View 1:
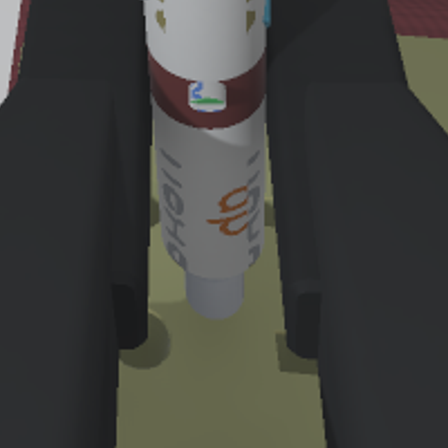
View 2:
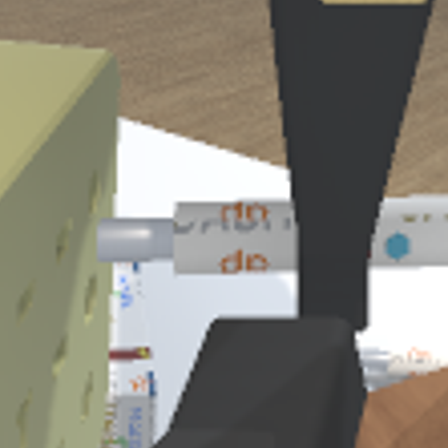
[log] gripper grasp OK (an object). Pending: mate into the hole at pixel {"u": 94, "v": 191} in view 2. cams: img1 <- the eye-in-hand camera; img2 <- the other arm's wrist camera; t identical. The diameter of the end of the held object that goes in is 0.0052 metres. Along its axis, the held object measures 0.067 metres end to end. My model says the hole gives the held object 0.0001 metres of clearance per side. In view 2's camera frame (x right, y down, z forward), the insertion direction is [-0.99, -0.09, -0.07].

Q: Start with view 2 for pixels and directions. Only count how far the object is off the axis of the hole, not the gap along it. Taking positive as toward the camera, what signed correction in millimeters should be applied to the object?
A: -4.6 mm

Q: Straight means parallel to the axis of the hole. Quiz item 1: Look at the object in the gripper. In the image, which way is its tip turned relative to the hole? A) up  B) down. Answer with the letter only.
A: B

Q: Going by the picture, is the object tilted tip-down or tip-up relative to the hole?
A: tip-down

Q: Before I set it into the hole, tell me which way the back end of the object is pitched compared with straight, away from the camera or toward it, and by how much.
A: Away from the camera by 6°
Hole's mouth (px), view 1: (139, 337)
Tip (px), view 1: (214, 292)
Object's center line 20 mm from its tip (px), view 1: (209, 145)
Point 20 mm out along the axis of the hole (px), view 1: (158, 181)
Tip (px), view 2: (98, 240)
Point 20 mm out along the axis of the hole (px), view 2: (256, 205)
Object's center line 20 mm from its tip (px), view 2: (268, 236)
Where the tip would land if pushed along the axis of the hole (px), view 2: (80, 239)
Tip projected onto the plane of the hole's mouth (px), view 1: (211, 308)

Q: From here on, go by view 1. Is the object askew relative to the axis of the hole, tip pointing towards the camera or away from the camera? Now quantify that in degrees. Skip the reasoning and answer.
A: 5 degrees away
